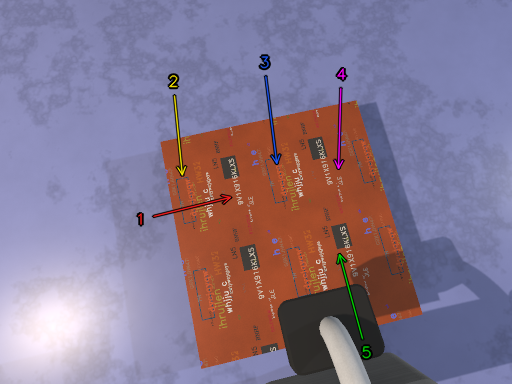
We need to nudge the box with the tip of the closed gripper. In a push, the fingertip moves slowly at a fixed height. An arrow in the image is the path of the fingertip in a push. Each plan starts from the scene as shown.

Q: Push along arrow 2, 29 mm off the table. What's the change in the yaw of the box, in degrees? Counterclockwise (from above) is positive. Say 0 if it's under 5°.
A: 12

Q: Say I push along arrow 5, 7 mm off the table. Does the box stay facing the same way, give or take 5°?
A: No.

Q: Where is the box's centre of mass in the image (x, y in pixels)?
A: (283, 225)
